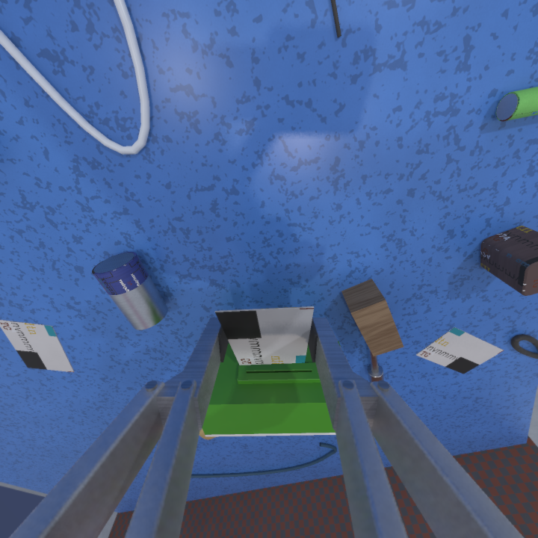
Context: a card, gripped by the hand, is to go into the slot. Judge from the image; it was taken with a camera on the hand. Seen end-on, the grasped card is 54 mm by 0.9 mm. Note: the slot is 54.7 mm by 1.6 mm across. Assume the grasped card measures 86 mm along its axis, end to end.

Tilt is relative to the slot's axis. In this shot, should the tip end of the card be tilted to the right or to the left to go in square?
It should be tilted to the left.
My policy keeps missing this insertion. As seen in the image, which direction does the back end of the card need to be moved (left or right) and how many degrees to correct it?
Right, 2 degrees
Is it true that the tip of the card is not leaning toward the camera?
Yes
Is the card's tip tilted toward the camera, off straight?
No.
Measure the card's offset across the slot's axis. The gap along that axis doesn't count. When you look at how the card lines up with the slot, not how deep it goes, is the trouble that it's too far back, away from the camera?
Yes
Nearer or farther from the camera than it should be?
farther
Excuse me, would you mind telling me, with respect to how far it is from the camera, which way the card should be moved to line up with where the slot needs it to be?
Nearer the camera
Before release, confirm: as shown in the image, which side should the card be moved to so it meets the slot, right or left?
Right
